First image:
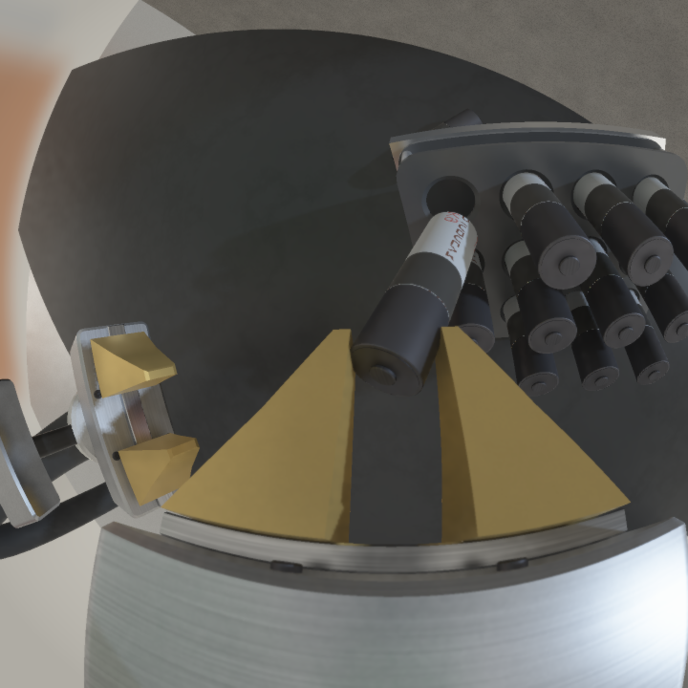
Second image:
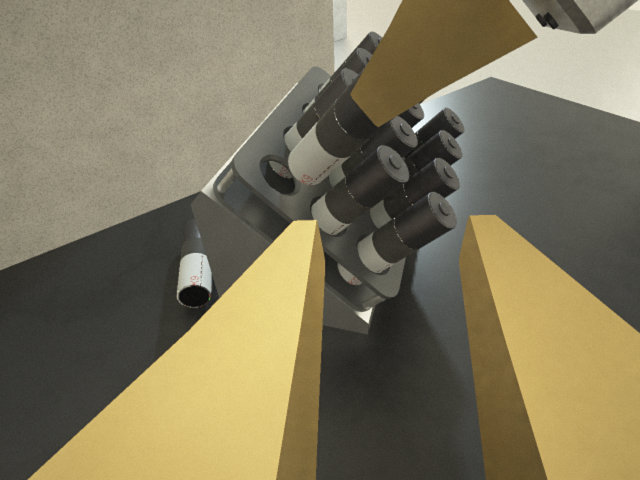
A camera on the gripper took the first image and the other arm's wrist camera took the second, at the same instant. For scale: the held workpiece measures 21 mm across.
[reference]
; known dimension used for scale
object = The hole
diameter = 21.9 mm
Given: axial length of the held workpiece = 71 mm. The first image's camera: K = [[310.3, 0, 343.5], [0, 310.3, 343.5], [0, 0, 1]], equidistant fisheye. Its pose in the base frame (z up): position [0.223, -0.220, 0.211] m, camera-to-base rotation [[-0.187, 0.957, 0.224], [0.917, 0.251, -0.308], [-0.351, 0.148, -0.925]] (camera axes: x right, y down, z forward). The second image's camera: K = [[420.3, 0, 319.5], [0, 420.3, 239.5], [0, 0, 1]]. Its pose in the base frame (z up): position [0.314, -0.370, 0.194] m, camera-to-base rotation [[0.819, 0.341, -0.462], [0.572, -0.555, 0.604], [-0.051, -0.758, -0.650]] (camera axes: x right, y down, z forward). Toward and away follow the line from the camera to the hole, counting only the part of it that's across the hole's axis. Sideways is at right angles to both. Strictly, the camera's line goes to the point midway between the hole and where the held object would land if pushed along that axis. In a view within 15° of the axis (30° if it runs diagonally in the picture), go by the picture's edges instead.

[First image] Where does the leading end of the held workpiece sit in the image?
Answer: (451, 234)

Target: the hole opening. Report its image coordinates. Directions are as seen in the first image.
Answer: (451, 203)

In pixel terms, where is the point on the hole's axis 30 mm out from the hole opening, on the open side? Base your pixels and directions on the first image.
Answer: (458, 238)

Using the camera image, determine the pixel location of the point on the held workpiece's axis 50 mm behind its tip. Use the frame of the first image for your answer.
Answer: (411, 319)

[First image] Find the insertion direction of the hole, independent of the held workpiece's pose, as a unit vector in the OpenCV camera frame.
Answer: [0.19, -0.77, 0.61]

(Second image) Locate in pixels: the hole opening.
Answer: (280, 174)

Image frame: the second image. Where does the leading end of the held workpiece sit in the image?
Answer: (307, 165)

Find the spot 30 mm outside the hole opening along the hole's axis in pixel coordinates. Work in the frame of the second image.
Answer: (314, 139)

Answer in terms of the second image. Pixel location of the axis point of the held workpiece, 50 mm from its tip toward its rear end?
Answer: (360, 112)

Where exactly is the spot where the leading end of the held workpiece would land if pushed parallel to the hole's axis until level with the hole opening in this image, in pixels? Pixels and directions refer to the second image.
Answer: (288, 184)

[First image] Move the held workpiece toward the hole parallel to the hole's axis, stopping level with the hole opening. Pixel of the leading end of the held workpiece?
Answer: (448, 215)

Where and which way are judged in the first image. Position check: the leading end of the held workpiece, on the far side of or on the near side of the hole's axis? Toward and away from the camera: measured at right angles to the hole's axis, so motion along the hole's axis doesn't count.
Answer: Far side

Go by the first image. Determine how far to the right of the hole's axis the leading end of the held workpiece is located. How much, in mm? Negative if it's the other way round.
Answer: -2.3

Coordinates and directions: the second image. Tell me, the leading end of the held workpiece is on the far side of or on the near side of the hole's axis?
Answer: Near side

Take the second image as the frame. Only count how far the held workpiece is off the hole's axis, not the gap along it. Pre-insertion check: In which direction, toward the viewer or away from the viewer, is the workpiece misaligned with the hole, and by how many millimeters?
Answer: Toward the viewer, 1.3 mm

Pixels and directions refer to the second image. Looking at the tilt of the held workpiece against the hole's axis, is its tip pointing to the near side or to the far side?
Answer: Far side

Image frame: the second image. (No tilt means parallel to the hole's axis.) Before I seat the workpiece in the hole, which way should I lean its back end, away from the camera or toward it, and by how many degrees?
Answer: Away from the camera, by 18 degrees.
